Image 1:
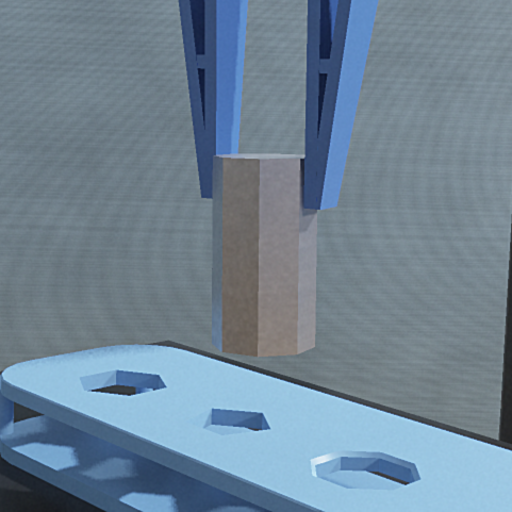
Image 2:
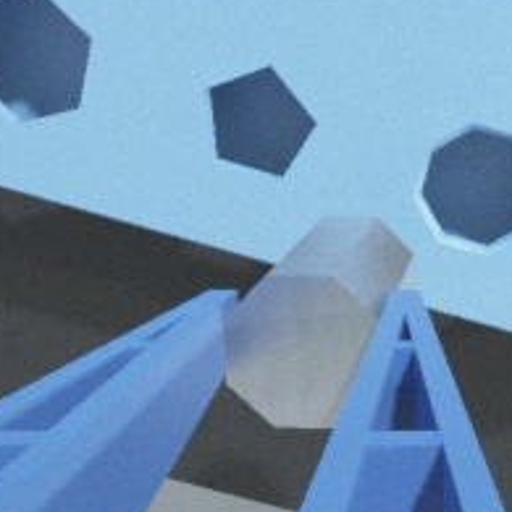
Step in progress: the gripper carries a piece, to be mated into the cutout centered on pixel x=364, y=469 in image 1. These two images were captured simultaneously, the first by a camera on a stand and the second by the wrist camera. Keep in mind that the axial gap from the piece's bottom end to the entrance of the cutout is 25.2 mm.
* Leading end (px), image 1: (263, 345)
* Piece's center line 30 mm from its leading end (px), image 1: (264, 199)
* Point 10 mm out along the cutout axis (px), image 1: (367, 422)
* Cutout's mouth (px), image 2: (480, 190)
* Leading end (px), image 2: (352, 277)
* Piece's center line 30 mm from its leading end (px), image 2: (316, 333)
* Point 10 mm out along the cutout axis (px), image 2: (480, 201)
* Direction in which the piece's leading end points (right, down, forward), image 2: [0.04, -0.30, 0.95]
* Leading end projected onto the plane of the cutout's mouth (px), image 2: (368, 242)
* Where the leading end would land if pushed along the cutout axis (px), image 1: (258, 463)
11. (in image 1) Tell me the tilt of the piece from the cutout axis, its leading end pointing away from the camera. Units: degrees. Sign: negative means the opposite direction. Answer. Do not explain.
-1
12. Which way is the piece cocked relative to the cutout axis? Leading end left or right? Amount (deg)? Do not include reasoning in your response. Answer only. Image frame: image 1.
Right, 2°
